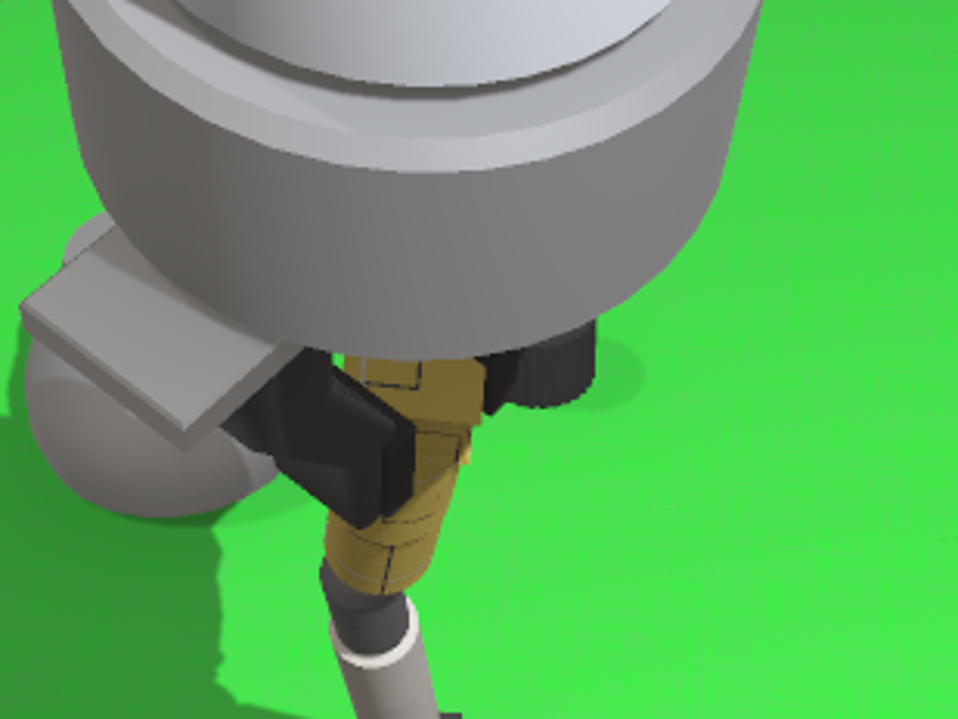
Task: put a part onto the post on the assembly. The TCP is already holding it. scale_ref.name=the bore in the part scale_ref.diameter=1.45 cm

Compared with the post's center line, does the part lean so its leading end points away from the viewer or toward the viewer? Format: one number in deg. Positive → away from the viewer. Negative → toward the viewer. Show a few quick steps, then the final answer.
Leading end at (379, 543)
50 mm back along its center line: (404, 424)
If it were straight, that would be at (349, 417)
The difference has a component of 18.5 px toward the viewer
At about 6.22 px/mm, that's 18.5 / 6.22 = 3.0 mm
Its rear end leans asin(3.0 / 50) = 3° that way, so its leading end points away from the viewer
=> 3
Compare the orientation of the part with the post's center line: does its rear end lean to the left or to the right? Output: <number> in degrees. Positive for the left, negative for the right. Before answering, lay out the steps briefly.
Leading end at (379, 543)
50 mm back along its center line: (404, 424)
If it were straight, that would be at (349, 417)
The difference has a component of 51.8 px to the right
At about 6.97 px/mm, that's 51.8 / 6.97 = 7.4 mm
Its rear end leans asin(7.4 / 50) = 9° that way, so its leading end points to the left
=> -9
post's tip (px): (358, 568)
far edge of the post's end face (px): (351, 543)
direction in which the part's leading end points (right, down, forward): [-0.23, 0.39, 0.89]
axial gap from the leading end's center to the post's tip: 8.8 mm
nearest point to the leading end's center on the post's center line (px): (352, 549)
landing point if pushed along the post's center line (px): (384, 562)
